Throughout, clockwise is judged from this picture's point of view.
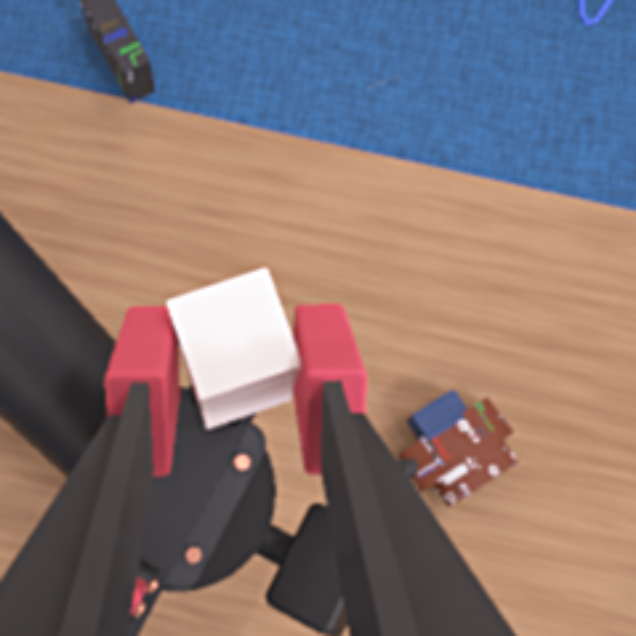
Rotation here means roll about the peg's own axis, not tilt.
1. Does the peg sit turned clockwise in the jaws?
no
